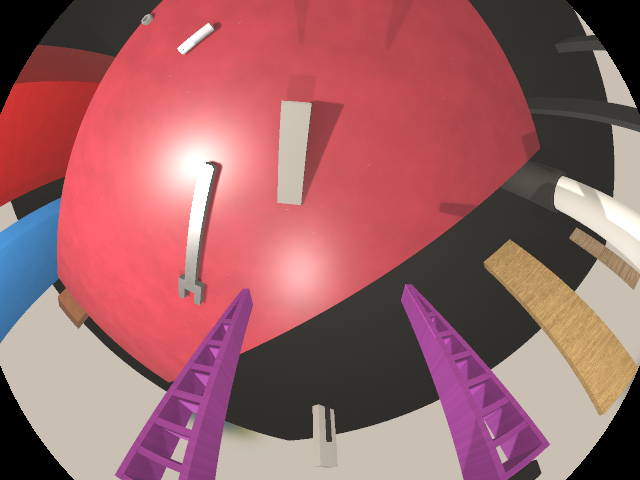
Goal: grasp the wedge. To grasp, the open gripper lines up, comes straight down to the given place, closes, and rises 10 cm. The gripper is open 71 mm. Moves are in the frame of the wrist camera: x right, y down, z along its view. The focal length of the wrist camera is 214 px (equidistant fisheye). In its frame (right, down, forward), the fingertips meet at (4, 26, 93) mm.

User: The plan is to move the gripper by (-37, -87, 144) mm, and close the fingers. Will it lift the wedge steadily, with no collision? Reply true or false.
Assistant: true

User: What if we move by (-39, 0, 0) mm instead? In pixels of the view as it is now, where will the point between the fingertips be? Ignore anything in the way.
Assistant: (245, 294)

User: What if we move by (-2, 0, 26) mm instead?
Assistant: (323, 285)

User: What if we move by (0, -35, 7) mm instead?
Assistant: (328, 220)

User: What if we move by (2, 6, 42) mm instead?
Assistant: (328, 288)
